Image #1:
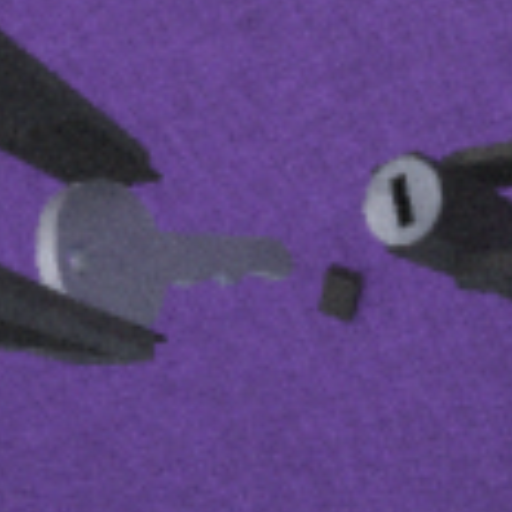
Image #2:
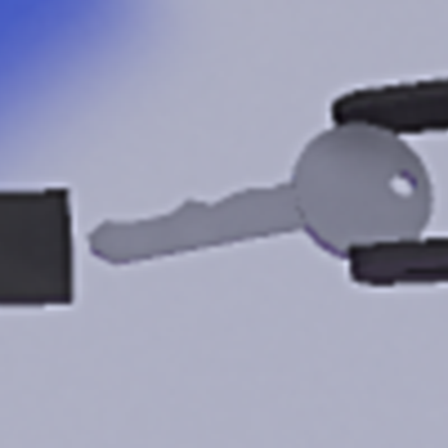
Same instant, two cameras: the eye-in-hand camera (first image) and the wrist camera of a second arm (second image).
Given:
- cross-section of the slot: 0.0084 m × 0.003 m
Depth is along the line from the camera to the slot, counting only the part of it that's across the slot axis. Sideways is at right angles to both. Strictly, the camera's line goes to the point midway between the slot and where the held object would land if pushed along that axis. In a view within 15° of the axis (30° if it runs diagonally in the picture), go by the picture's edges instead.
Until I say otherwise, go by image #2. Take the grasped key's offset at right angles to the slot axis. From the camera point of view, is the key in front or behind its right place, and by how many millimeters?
Behind, 21 mm
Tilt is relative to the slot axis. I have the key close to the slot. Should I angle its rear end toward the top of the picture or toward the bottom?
Bottom
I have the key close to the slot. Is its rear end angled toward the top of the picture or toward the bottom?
Top
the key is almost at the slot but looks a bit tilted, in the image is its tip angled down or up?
its tip is angled down.
